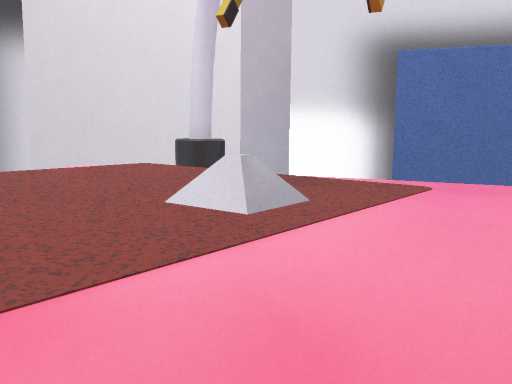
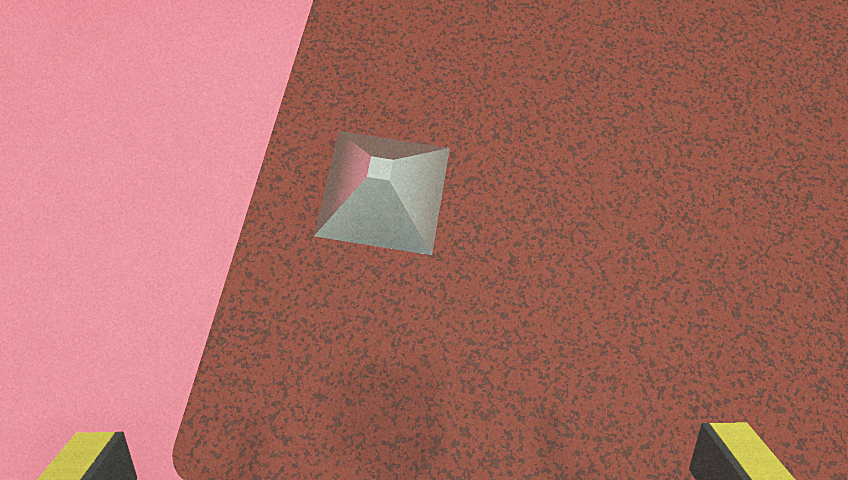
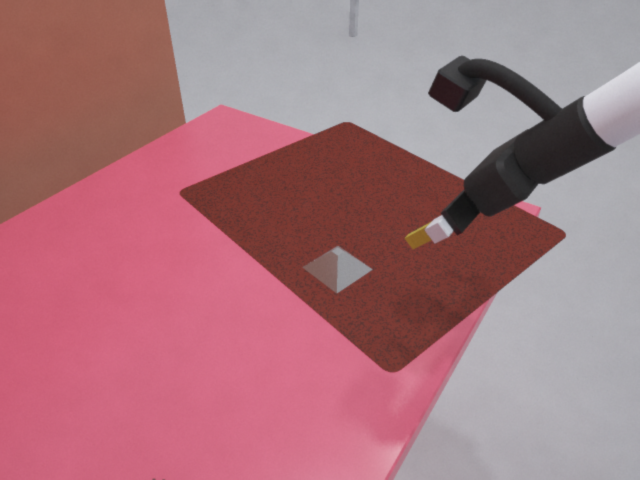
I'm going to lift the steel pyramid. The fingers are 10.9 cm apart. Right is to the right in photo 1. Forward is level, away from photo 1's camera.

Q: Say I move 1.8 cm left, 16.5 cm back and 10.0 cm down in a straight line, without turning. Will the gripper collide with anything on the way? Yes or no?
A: No
